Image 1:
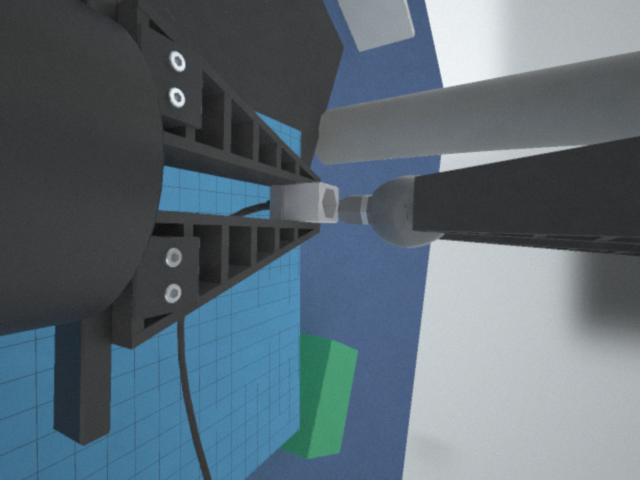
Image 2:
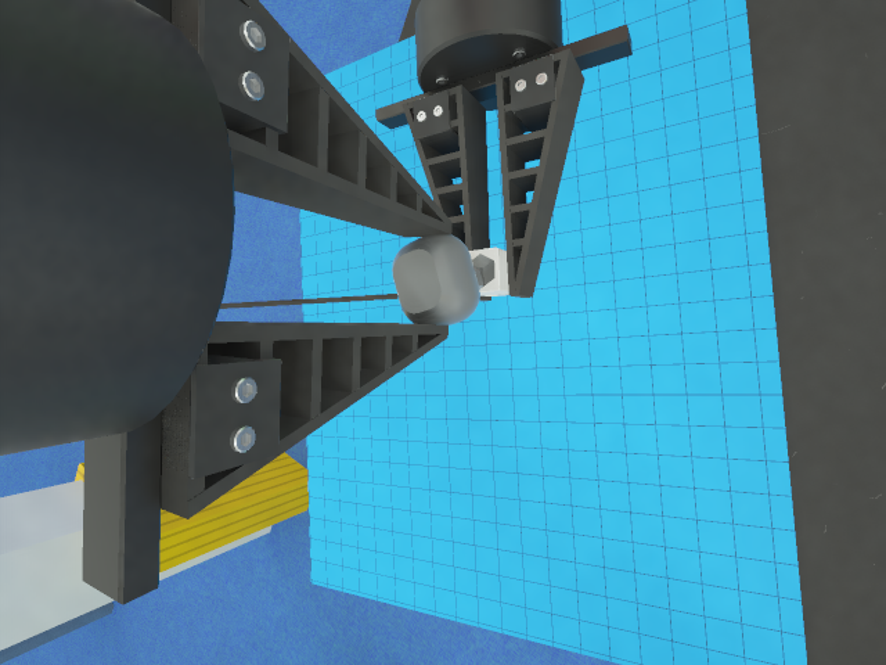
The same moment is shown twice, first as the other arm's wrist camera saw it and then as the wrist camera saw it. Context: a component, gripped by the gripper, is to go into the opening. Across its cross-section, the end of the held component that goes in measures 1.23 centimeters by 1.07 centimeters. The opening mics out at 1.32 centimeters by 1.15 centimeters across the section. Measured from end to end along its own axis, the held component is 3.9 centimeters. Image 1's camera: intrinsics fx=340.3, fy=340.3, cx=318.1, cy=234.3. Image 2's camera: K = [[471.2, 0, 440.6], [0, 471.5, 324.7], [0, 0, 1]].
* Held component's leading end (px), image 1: (341, 209)
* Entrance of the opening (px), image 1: (329, 203)
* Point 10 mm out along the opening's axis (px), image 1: (353, 202)
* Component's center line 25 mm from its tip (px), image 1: (404, 210)
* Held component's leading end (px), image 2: (473, 281)
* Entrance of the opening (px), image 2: (481, 270)
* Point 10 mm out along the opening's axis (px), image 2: (469, 268)
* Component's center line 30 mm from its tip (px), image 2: (432, 281)
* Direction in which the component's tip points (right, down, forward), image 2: [0.50, -0.08, 0.86]
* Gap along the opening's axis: 3.1 mm
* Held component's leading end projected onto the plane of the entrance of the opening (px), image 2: (476, 282)
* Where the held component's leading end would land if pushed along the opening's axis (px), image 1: (334, 209)

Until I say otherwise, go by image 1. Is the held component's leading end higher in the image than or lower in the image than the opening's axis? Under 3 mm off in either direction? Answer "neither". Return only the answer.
neither

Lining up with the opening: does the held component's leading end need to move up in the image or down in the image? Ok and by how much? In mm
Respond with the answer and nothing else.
Up, 2.4 mm

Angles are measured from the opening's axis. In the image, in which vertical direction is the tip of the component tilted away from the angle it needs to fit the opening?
Up

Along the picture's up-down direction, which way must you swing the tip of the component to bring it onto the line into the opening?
Downward

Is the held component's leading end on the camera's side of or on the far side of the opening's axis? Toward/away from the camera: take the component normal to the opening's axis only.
Far side

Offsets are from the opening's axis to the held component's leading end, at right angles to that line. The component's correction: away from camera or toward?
Toward the camera.

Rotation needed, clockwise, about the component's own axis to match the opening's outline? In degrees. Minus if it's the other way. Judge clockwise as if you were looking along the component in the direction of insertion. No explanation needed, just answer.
12

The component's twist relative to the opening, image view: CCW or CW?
CCW

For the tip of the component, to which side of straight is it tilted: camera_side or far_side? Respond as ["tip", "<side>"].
["tip", "camera_side"]

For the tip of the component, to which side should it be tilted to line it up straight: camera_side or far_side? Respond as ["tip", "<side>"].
["tip", "far_side"]
